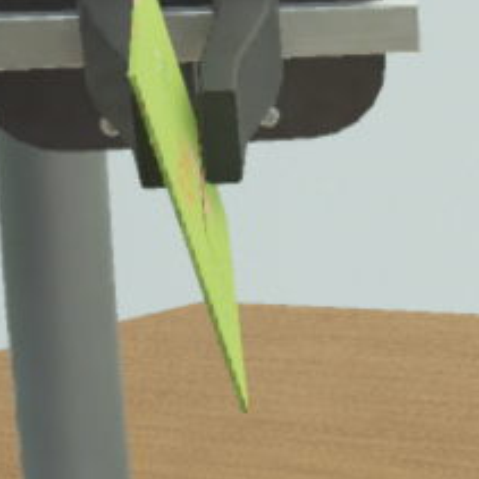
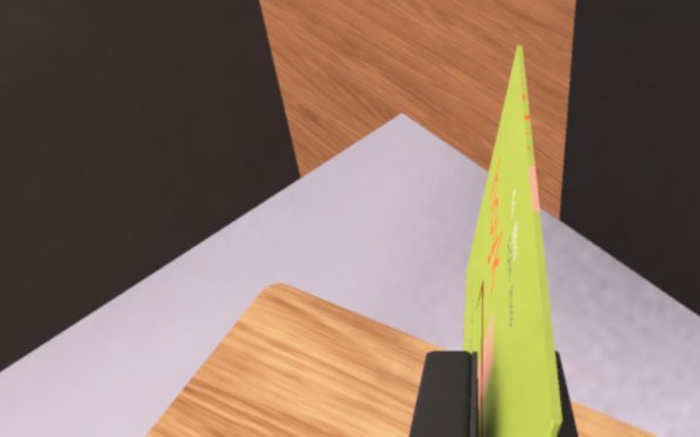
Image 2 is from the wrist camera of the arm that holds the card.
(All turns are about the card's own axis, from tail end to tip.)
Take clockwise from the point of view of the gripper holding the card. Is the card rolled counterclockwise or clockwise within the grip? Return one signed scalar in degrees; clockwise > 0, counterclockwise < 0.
11
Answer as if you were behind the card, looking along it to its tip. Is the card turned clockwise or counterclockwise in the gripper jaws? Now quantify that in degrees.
clockwise, 11 degrees
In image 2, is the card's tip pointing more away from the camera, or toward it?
away
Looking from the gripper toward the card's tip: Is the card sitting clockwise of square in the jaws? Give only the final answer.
yes
